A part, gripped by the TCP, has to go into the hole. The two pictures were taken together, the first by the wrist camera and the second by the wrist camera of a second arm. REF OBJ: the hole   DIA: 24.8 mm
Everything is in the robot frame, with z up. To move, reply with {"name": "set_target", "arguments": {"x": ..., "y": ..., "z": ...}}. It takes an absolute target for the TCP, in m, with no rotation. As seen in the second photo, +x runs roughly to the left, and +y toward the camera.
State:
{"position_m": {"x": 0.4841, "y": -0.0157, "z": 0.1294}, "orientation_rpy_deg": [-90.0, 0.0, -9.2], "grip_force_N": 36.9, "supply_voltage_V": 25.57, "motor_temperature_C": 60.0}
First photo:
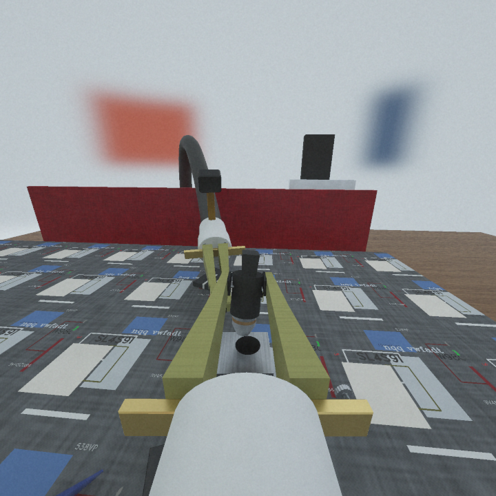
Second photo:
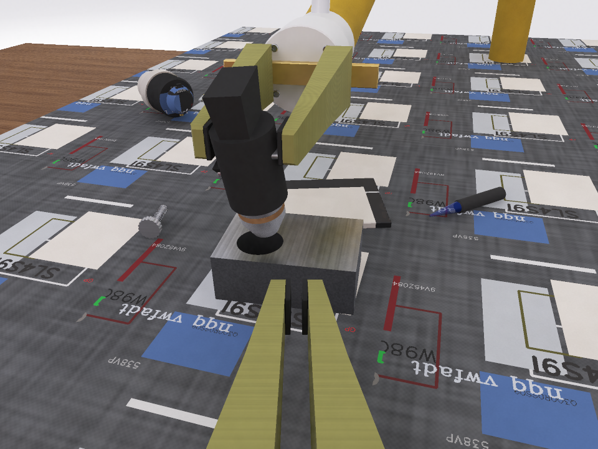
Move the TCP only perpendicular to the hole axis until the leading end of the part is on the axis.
{"name": "set_target", "arguments": {"x": 0.4883, "y": -0.0207, "z": 0.1294}}

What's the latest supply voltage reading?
25.57 V
